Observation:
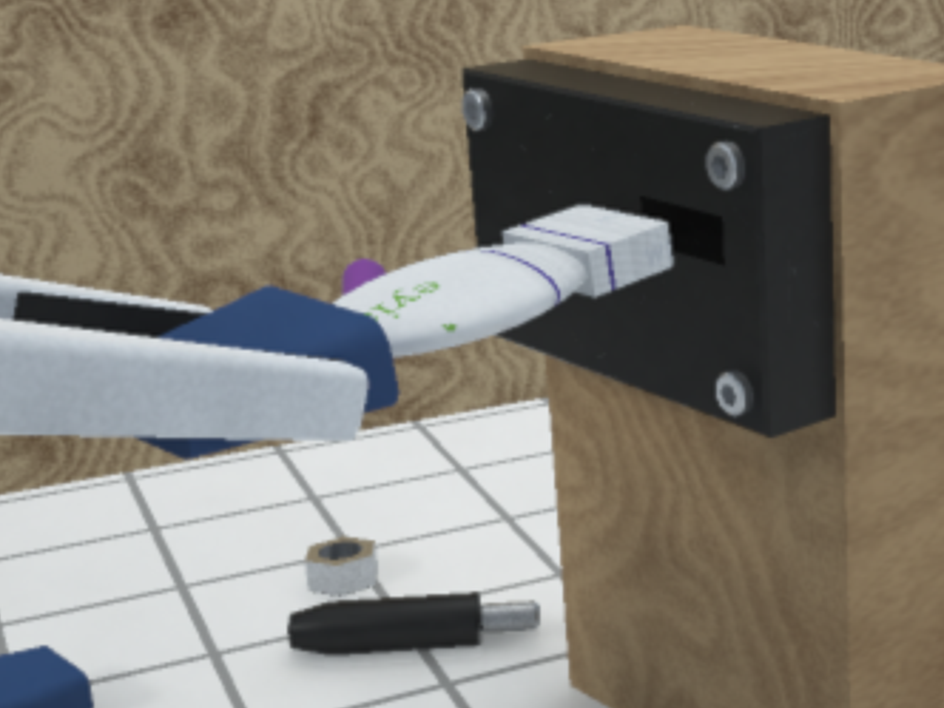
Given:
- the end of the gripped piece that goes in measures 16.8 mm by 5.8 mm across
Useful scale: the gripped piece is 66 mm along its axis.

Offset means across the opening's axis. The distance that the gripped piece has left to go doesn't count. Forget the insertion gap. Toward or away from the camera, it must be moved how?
Away from the camera
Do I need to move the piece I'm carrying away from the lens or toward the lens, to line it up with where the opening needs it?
I need to move it away from the lens.
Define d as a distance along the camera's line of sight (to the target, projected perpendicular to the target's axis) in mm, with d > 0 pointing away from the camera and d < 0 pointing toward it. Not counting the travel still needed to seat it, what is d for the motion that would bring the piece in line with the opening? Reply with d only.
5.8
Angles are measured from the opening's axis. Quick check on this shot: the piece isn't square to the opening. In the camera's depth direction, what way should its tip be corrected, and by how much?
Toward the camera, 2°
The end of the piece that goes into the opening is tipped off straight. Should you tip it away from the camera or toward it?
toward
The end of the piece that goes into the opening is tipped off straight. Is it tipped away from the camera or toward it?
away
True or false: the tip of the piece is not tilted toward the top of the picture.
False
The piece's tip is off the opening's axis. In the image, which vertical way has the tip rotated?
Up
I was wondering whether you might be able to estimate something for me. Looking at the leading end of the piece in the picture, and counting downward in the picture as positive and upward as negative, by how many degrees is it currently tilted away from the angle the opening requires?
-6°
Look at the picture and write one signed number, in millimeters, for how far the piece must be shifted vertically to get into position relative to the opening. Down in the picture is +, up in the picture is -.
+1.0 mm
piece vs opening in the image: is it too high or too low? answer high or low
high
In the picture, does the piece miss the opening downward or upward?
It misses upward in the picture.
